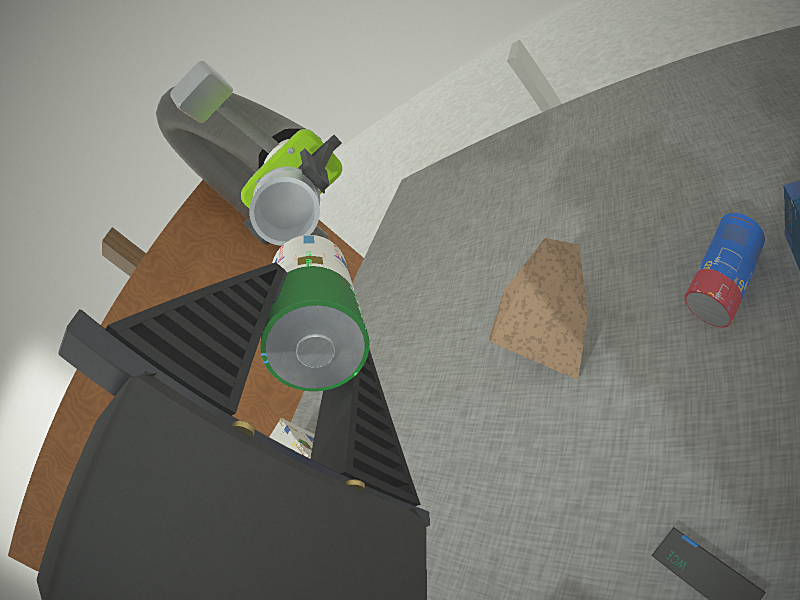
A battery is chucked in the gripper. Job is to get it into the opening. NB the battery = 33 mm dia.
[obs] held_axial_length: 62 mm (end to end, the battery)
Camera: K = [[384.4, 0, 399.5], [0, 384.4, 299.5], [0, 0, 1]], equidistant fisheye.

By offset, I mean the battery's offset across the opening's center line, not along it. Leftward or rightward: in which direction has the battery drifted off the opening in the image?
Rightward
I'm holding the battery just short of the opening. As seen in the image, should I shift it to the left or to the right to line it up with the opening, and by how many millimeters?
To the left, 13 mm
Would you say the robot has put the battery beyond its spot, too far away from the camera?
Yes
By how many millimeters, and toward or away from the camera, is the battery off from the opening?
14 mm away from the camera.
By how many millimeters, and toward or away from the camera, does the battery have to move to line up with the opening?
14 mm toward the camera.
